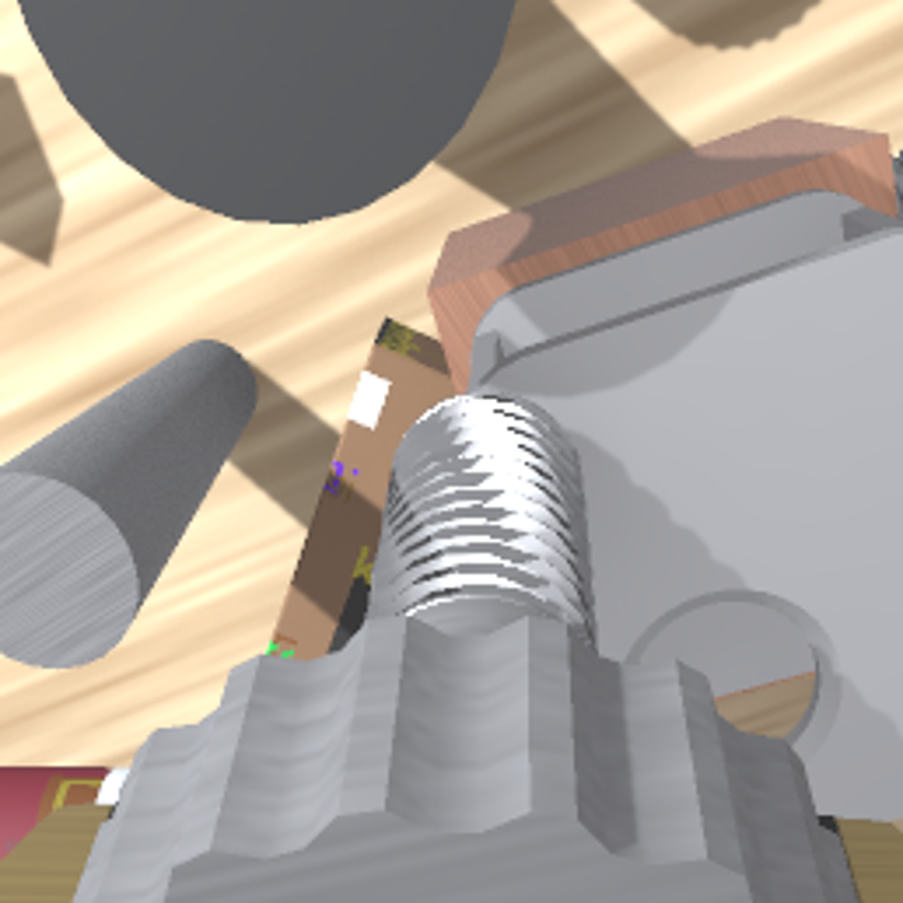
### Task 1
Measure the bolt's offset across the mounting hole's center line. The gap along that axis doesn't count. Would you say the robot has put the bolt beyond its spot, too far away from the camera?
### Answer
No
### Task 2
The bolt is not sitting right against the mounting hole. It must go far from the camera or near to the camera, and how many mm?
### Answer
Far from the camera, by 30.1 mm.
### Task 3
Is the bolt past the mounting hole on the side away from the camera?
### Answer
No
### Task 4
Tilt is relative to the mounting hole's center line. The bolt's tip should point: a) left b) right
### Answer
a
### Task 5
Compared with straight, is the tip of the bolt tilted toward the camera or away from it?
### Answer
The tip is tilted 10° toward the camera.
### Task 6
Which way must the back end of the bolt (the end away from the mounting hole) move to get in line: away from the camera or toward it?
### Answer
Toward it
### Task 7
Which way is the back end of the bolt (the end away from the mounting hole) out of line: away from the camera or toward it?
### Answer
Away from the camera
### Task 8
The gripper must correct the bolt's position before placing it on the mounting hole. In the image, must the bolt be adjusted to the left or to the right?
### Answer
To the right
